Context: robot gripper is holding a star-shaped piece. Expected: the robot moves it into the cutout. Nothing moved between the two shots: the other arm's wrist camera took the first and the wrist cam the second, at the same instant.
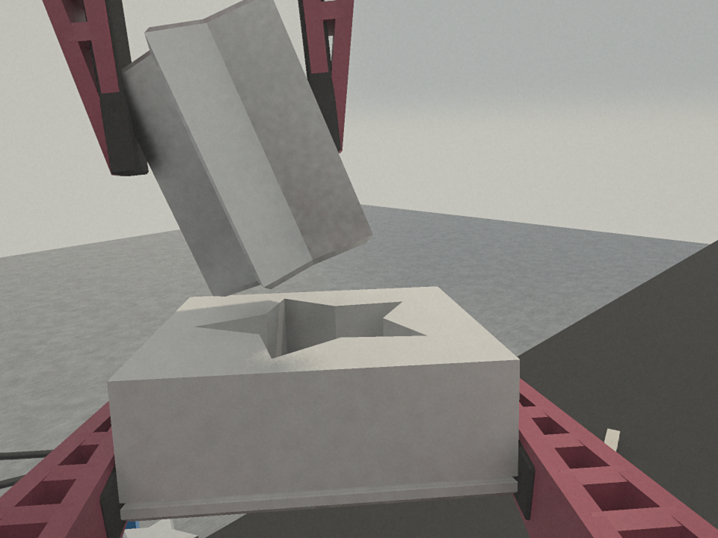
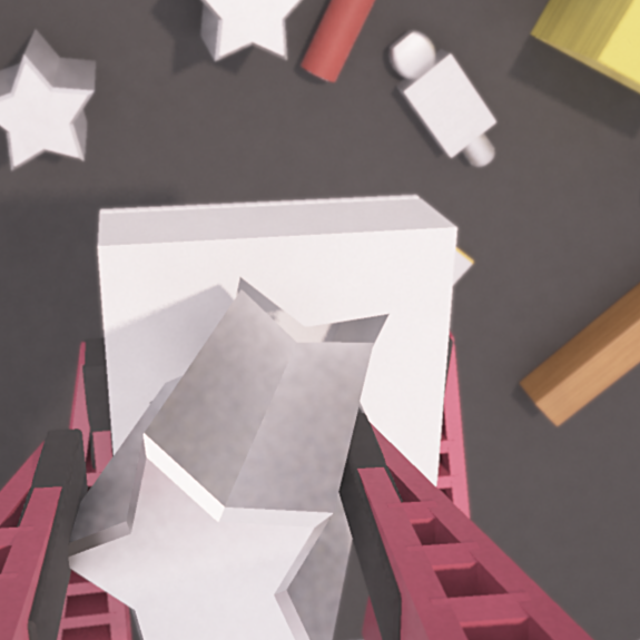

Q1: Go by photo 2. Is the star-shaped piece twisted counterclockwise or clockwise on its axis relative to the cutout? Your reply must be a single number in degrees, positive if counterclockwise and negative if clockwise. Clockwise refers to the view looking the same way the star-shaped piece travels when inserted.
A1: -1
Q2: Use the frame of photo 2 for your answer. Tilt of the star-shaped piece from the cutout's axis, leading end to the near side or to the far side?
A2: far side
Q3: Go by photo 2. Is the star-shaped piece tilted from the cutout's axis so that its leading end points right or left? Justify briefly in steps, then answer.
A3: Leading end at (277, 392)
30 mm back along its center line: (235, 489)
If it were straight, that would be at (314, 491)
The difference has a component of 73.4 px left
At about 7.07 px/mm, that's 73.4 / 7.07 = 10.4 mm
Its tail end leans asin(10.4 / 30) = 20° that way, so its leading end points right
=> right
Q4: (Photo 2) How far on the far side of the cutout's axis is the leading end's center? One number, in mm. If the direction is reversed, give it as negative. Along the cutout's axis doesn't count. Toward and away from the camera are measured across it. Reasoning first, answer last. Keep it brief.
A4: Photo 2: leading end at (277, 392), cutout at (282, 392)
Photo 1: leading end at (300, 264), cutout at (316, 321)
Let g be the gap along the axis, d the offset away from photo 2's camera, and s the offset to the right in photo 2
s ≈ -0.8 mm
In photo 2 it looks -0.3 mm out along the axis: 0.5 g + 0.87 d = -0.3
In photo 1 it looks 12.3 mm out along the axis: 0.97 g - 0.24 d + 0.08 s = 12.3
Solving: g = 11.1 mm, d = -6.7 mm
=> -6.7
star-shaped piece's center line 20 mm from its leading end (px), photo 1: (261, 177)
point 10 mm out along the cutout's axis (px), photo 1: (315, 273)
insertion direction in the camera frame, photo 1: [0.03, 0.99, 0.16]
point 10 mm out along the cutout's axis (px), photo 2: (292, 418)
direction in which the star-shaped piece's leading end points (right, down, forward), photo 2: [0.21, -0.34, 0.91]
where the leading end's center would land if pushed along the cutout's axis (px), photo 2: (266, 364)
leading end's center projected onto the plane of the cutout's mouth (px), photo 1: (303, 314)
